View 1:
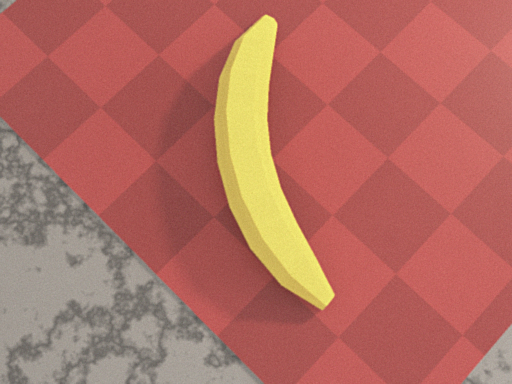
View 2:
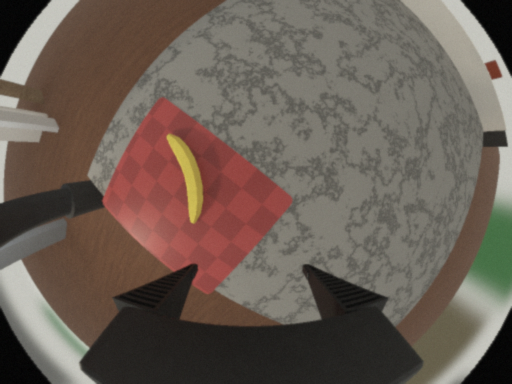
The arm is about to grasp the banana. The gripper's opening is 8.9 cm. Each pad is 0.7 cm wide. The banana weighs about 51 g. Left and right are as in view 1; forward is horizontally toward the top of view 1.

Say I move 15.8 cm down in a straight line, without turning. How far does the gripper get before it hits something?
About 15.0 cm
